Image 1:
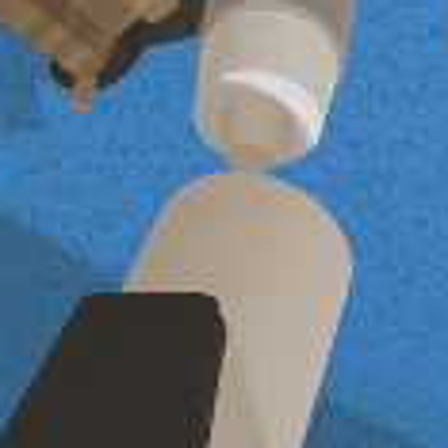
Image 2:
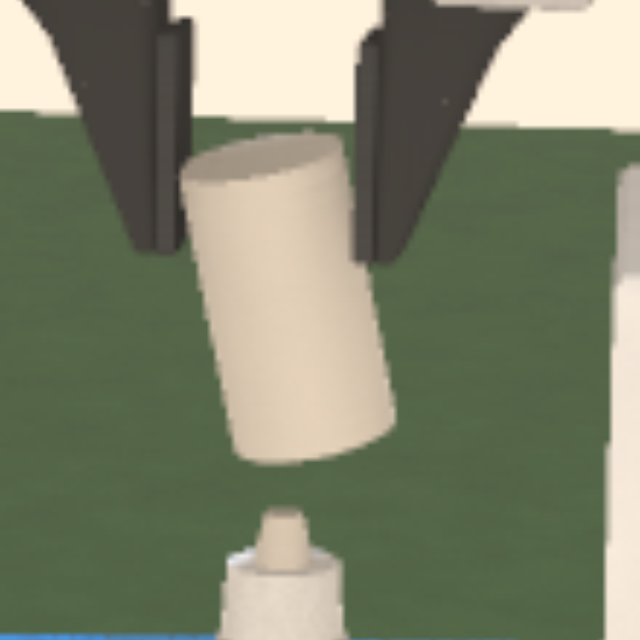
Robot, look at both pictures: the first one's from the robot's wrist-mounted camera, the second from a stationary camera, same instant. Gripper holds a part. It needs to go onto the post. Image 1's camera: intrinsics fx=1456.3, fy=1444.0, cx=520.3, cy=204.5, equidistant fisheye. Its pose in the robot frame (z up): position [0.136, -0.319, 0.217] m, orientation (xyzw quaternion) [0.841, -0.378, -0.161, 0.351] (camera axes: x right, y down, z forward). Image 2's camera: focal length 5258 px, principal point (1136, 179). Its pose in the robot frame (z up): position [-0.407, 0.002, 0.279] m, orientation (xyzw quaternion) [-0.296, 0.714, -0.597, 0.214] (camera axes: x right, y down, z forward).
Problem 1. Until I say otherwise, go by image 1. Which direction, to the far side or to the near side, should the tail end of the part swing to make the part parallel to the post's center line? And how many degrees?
Far side, 10 degrees

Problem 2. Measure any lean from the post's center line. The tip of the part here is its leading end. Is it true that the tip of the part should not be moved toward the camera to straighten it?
No

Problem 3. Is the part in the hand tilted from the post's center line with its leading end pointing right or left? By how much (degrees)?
Right, 8 degrees

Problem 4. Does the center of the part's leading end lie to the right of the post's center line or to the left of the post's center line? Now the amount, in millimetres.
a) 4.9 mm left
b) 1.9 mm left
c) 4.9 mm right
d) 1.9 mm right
d

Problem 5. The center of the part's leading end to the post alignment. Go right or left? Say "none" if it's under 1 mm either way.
Left

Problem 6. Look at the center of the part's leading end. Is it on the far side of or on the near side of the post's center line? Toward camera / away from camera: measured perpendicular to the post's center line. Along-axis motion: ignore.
Far side

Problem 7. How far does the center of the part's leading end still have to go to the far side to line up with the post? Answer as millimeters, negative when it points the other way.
-2.9
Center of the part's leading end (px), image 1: (252, 254)
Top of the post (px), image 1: (249, 160)
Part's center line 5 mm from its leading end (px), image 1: (239, 287)
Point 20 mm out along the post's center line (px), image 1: (217, 324)
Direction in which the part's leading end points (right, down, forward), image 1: [0.09, -0.56, 0.82]
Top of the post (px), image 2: (284, 513)
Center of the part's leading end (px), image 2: (316, 435)
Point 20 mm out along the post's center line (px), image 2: (287, 341)
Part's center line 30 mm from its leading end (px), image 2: (265, 183)
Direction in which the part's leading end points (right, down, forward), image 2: [0.15, 0.95, 0.27]
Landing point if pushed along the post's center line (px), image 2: (314, 511)
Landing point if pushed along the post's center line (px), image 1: (265, 185)
